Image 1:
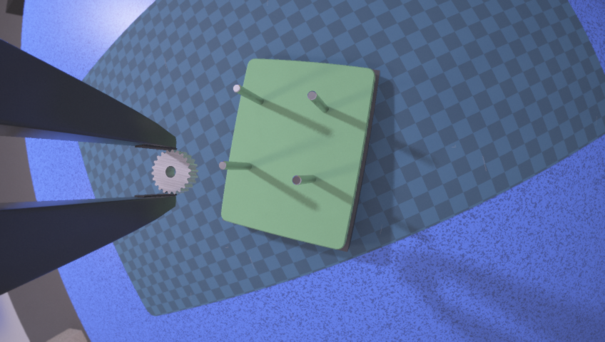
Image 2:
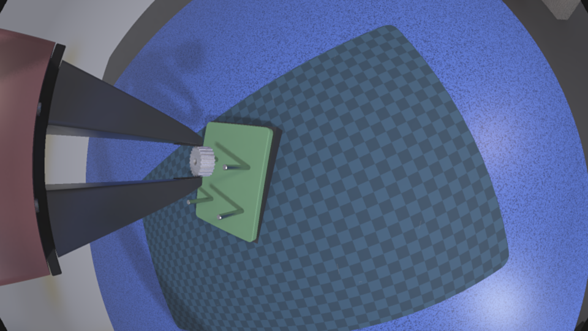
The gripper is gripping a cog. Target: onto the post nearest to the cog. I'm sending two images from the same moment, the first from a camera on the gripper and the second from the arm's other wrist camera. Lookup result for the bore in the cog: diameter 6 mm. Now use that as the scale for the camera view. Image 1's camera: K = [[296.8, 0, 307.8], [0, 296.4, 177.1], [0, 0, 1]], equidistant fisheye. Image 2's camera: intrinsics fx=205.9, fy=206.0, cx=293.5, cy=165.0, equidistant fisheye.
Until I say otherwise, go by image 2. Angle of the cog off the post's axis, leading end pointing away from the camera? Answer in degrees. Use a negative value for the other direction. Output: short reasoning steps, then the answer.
If it were straight, the cog would be seen about 47° from end-on
It's seen about 63° from end-on
Its tail end leans 63 - 47 = 16° away from the camera, so its leading end points toward the camera
Answer: -16

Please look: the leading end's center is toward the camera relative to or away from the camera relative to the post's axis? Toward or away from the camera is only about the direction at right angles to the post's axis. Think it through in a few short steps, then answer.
Image 2: leading end at [208, 161], post at [224, 167]
Image 1: leading end at [179, 172], post at [222, 165]
Let g be the gap along the axis, d the offset away from image 2's camera, and s the offset downward in image 2
s ≈ -4.5 mm
In image 2 it looks 12.8 mm out along the axis: 0.68 g + 0.73 d + 0.01 s = 12.8
In image 1 it looks 23.7 mm out along the axis: 0.52 g - 0.86 d + 0.03 s = 23.7
Solving: g = 29.5 mm, d = -9.9 mm
Answer: Toward

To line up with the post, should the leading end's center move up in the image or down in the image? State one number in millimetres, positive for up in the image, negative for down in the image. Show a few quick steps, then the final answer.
Leading end at [208, 161], post at [224, 167]
Gap along the axis ≈ 29.7 mm
Pushed straight on, it lands at [232, 162]
Its miss has a component of 5.0 px up in the image
Scale that way ≈ 1.11 px/mm
Offset = 5.0 / 1.11 = 4.5 mm
Answer: -4.5
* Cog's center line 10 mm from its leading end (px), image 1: [171, 171]
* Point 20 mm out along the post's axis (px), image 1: [203, 164]
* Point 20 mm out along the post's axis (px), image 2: [208, 167]
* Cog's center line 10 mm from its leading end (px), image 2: [196, 161]
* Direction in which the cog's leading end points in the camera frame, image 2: [0.63, -0.01, 0.78]
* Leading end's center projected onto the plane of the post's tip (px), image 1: [208, 172]
